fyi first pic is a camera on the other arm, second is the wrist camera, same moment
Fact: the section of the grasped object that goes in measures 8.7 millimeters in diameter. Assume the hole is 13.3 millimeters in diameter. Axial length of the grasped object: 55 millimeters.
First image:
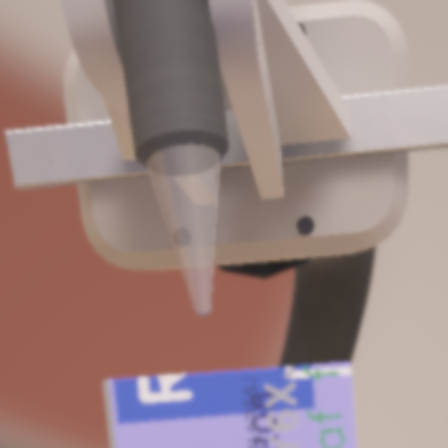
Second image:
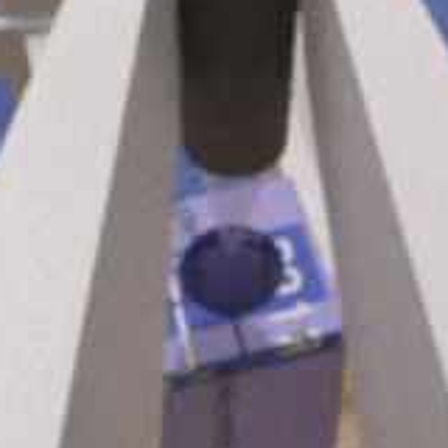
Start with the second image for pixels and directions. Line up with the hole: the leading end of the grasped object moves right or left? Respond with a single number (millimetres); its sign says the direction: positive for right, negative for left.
0.0
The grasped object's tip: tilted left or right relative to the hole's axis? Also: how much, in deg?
2° left
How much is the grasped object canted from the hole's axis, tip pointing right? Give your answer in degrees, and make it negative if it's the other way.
-2
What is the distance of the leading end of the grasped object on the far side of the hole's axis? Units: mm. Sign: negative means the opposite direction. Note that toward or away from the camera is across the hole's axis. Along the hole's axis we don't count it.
-2.8
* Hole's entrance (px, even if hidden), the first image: [207, 383]
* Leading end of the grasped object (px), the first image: [203, 313]
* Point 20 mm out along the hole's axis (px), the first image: [190, 207]
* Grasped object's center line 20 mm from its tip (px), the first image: [180, 138]
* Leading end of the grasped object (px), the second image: [231, 245]
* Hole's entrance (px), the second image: [232, 268]
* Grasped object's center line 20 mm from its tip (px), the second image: [234, 126]
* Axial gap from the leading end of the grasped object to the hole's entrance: 8.6 mm
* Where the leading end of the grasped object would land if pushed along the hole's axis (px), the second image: [233, 287]
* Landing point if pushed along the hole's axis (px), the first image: [209, 385]
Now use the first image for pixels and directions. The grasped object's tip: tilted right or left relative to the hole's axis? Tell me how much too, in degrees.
2° right
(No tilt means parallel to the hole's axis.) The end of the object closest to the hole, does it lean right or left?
It leans right.
